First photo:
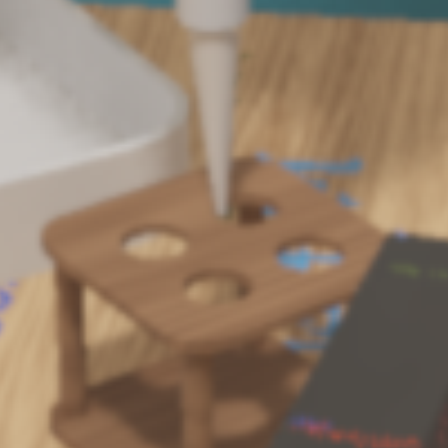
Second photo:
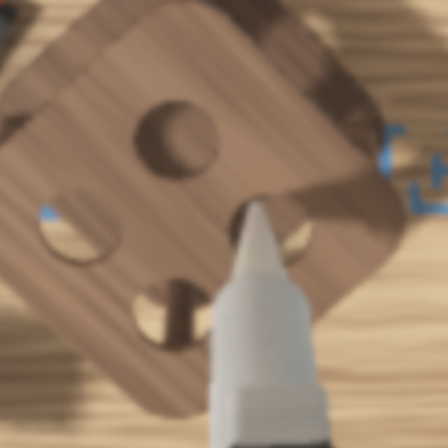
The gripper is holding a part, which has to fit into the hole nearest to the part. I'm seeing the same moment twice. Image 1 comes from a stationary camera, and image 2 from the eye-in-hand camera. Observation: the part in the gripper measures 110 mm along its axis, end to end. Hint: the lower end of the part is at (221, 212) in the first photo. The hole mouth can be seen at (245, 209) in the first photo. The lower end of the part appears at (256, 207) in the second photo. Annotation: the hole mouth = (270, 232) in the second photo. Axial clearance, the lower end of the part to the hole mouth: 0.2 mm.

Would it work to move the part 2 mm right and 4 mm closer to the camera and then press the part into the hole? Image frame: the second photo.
Not yet. That move goes the wrong way. Move the part 2 mm right and 4 mm farther from the camera. Then slide it straight in.
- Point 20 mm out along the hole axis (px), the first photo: (244, 105)
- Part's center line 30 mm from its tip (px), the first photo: (214, 54)
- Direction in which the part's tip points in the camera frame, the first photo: [0.02, 0.89, 0.46]
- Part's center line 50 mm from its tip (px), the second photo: (263, 364)
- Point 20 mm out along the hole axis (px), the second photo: (273, 293)
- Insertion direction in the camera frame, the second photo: [-0.02, -0.37, 0.93]
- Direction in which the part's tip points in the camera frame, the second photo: [-0.02, -0.34, 0.94]
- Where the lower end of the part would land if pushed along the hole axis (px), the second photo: (256, 206)
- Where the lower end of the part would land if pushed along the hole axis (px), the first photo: (221, 213)
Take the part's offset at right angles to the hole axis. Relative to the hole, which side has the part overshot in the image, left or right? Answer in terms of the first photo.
Left
